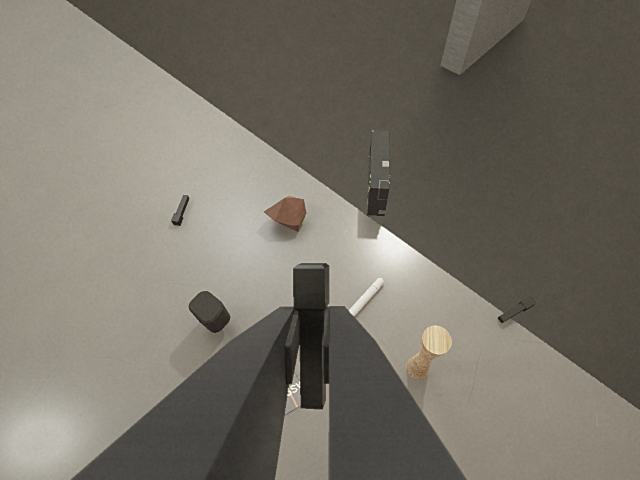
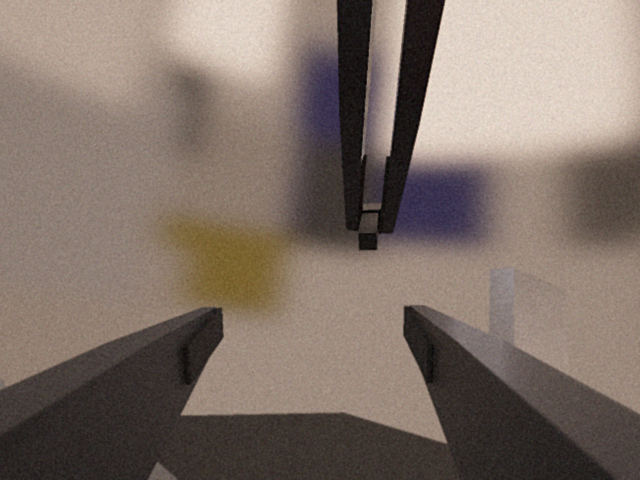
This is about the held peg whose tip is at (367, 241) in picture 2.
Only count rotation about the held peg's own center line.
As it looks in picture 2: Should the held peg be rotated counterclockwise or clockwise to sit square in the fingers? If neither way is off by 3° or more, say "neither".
Clockwise
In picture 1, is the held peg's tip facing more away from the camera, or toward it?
Away
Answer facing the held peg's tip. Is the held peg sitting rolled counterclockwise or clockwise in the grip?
Counterclockwise
